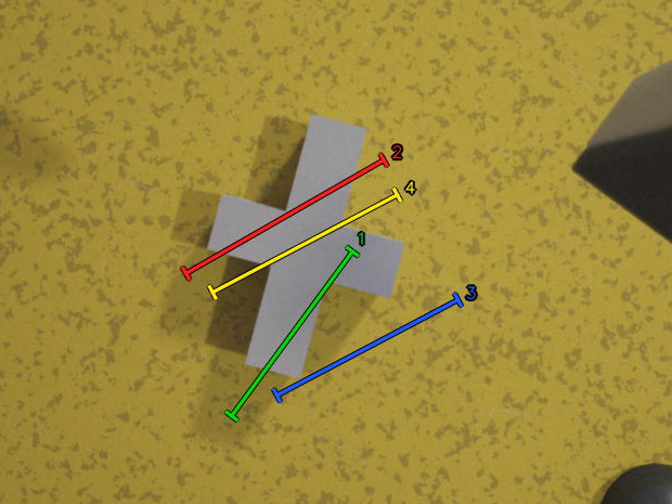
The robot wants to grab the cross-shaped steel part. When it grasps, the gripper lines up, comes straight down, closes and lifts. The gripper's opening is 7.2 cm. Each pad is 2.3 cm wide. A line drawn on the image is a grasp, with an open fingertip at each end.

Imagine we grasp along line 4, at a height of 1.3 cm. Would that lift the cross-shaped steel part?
Yes
